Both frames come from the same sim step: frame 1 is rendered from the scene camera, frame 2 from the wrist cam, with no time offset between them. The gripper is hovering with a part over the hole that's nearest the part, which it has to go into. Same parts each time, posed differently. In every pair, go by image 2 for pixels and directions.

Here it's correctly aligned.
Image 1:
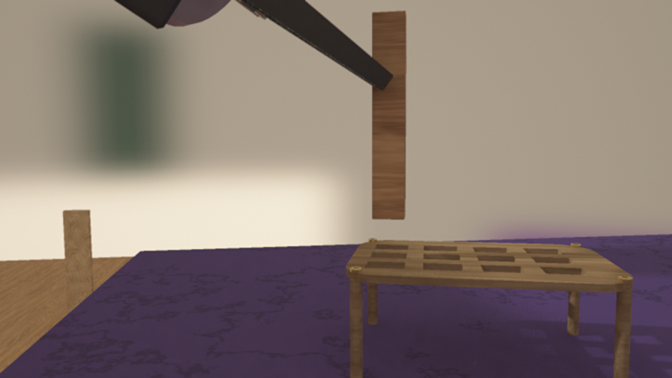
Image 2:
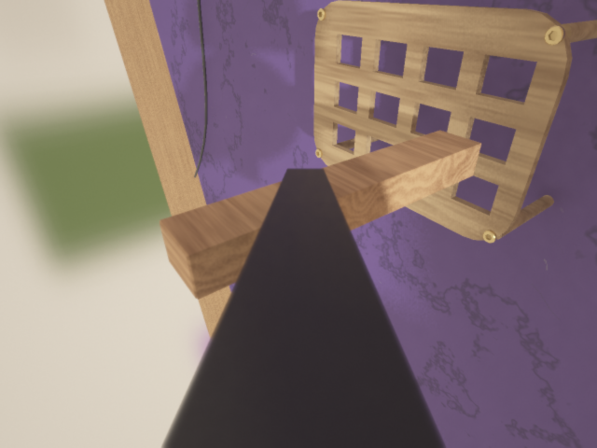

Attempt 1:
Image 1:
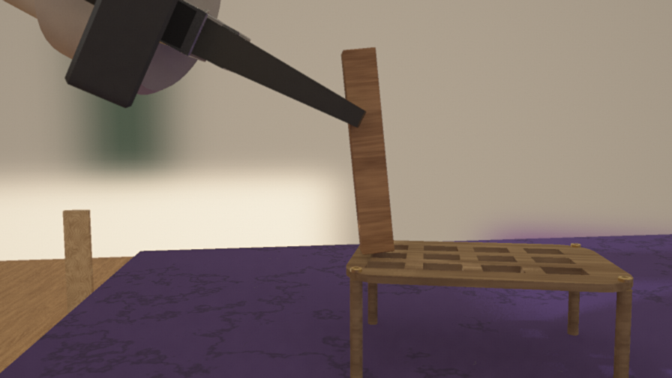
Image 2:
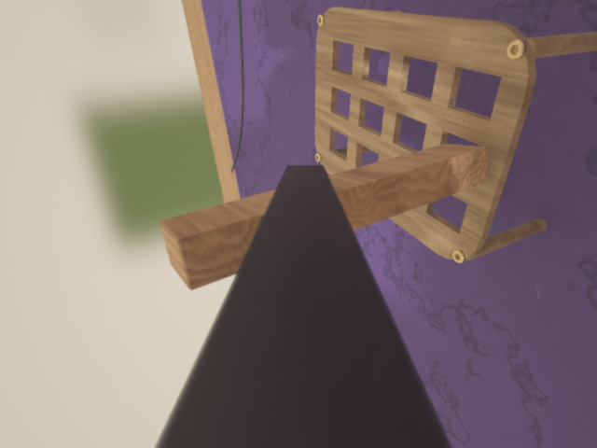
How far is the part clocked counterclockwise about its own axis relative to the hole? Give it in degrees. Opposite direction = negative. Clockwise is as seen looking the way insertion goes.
14
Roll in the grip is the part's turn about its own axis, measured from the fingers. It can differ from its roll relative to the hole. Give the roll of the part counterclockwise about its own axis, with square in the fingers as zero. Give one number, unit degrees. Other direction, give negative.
13
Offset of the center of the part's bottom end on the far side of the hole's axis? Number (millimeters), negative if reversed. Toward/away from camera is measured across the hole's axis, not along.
-4.7
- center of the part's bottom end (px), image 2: [466, 161]

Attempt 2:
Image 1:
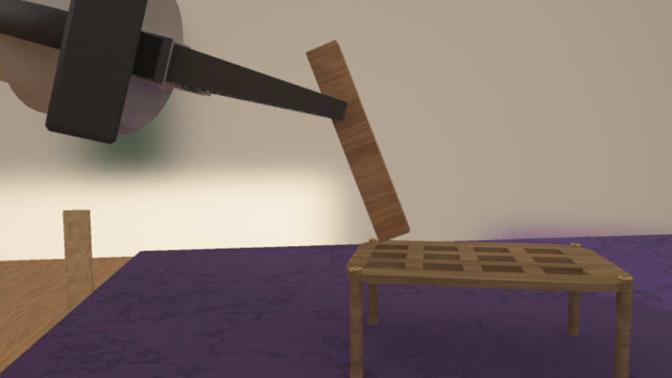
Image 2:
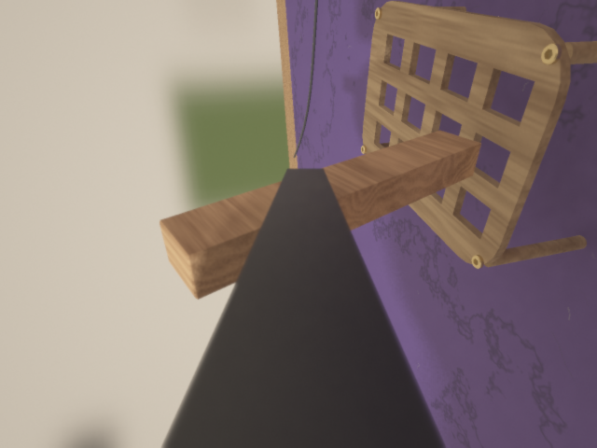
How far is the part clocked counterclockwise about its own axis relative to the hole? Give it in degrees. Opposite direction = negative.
2
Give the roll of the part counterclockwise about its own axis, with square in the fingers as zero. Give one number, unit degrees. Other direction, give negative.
0
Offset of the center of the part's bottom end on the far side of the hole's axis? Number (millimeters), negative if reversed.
1.6
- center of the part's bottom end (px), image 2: [456, 152]

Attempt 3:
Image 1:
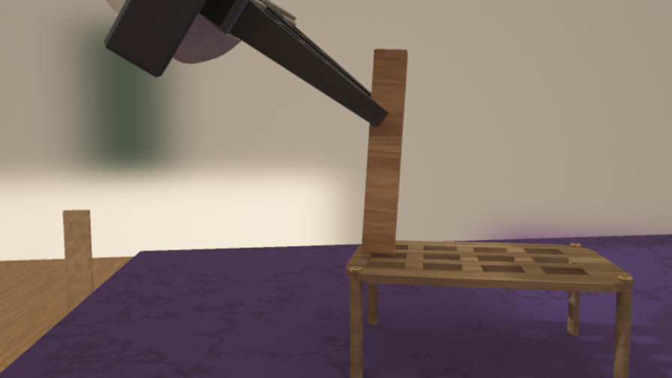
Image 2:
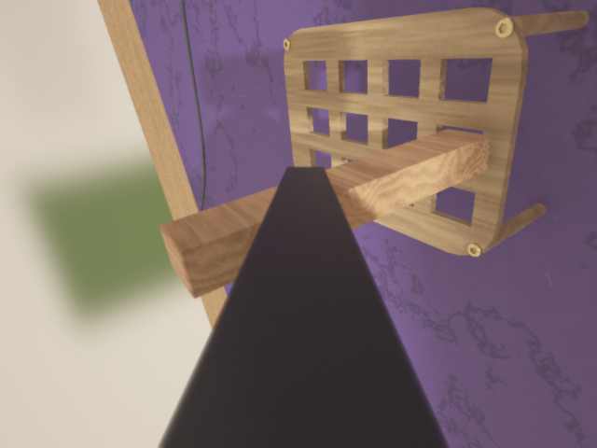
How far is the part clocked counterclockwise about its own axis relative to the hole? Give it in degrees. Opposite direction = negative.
0
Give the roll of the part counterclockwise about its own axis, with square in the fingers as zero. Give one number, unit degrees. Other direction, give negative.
8
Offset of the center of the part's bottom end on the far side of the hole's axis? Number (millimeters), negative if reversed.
-4.4
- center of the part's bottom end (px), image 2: [467, 148]

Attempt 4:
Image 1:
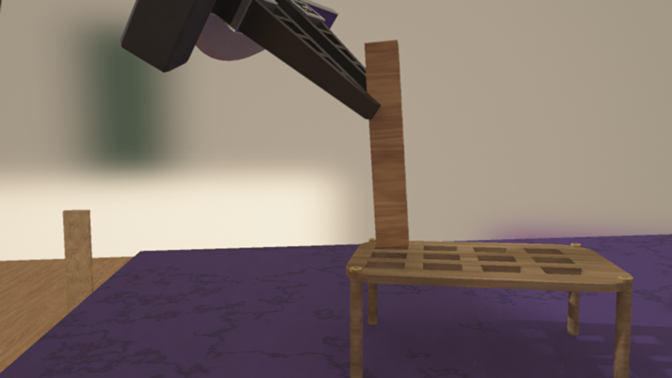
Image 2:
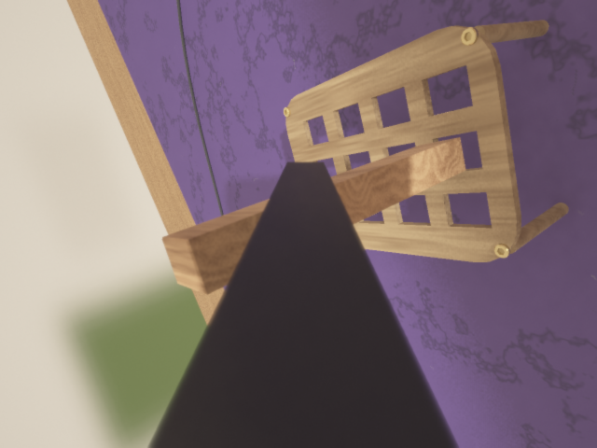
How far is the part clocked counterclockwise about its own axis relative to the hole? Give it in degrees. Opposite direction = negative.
0
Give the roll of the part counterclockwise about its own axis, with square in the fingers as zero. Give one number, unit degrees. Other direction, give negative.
25
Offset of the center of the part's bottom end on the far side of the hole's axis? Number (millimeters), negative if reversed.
1.8
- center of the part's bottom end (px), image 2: [442, 156]
